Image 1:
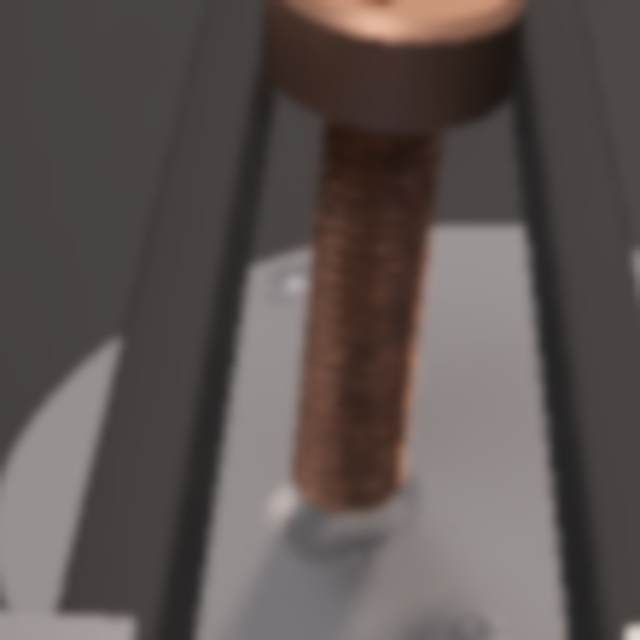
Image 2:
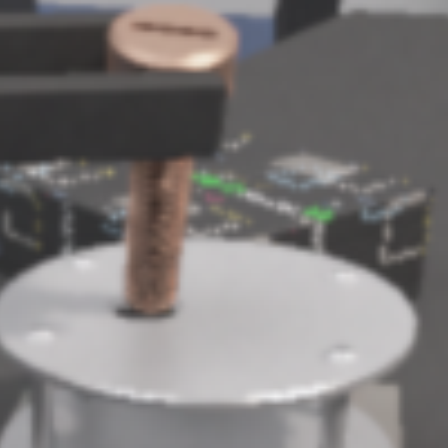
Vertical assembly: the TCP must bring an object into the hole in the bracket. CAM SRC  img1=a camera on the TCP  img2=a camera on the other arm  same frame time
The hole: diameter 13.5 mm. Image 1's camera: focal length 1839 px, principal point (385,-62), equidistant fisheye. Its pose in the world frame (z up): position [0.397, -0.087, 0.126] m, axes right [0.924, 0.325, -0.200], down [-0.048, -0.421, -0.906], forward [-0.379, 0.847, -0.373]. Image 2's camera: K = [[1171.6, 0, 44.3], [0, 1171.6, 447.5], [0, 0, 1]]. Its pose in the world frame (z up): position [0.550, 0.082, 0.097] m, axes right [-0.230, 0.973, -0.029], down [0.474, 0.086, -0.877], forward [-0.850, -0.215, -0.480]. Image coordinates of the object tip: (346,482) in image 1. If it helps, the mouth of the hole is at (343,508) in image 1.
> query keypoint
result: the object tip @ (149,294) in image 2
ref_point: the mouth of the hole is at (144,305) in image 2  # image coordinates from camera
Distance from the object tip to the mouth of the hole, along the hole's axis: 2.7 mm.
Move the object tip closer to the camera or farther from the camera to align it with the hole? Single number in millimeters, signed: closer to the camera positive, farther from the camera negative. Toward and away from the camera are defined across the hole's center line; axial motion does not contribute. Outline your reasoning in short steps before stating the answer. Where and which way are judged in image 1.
Image 1: lower end at (346,482), hole at (343,508)
Image 2: lower end at (149,294), hole at (144,305)
Let g be the gap along the axis, d the offset away from image 1's camera, and s the offset to the right in image 1
s ≈ 1.0 mm
In image 1 it looks 2.6 mm out along the axis: 0.78 g + 0.63 d = 2.6
In image 2 it looks 1.1 mm across the axis (right is positive): 0.93 d + 0.37 s = 1.1
Solving: g = 2.7 mm, d = 0.8 mm
=> +0.8
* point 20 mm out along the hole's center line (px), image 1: (301,359)
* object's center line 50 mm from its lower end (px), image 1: (391,59)
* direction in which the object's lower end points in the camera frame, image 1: [-0.09, 0.92, 0.37]
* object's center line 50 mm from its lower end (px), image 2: (169,75)
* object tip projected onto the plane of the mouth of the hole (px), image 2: (149,306)
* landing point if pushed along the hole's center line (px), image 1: (351,501)

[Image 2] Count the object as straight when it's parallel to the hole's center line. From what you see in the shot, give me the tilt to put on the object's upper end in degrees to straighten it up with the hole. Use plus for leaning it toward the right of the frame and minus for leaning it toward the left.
-3°

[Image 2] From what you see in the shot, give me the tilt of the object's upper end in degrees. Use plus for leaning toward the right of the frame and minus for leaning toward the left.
3°
